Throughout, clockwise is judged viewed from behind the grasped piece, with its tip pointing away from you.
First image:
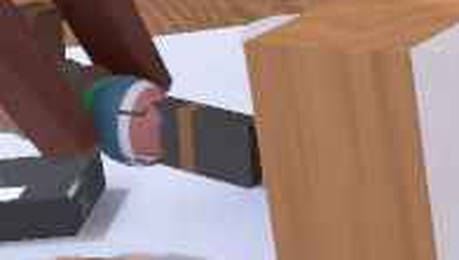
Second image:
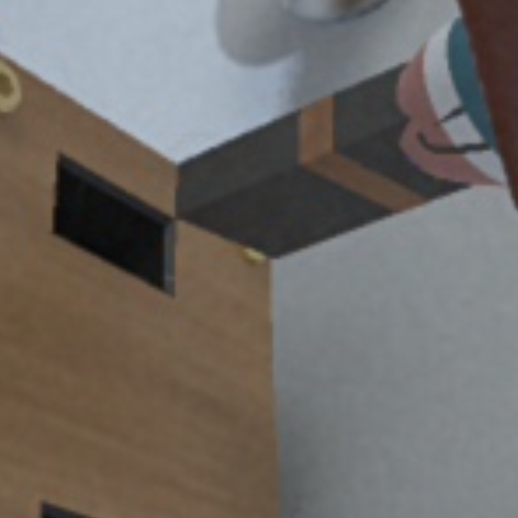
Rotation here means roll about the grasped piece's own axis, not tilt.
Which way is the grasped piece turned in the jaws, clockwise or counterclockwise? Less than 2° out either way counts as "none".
counterclockwise
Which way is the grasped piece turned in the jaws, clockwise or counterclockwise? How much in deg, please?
14.4° counterclockwise
